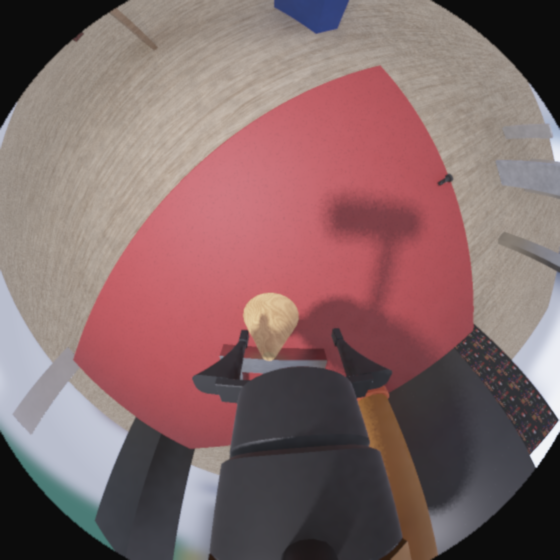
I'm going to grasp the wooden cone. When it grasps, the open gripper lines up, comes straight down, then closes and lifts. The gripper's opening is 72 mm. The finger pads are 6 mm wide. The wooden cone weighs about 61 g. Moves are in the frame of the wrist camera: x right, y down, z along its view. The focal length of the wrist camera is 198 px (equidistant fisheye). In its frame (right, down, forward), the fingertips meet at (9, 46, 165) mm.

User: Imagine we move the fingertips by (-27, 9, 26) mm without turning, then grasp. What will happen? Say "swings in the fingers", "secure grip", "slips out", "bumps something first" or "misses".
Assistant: slips out
